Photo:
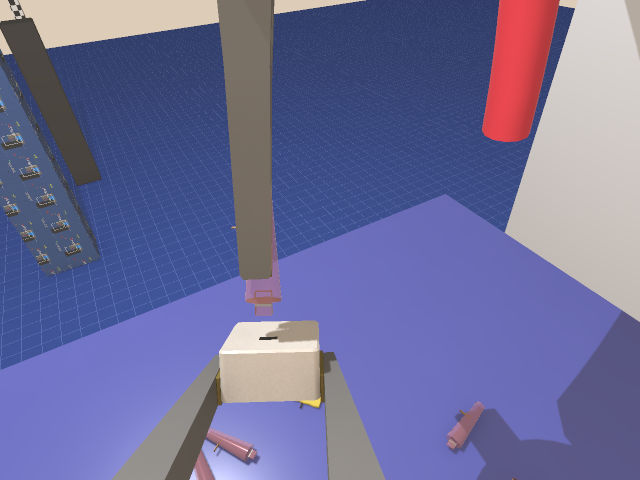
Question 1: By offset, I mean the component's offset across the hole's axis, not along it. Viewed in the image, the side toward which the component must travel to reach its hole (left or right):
Right
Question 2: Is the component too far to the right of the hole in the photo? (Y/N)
N
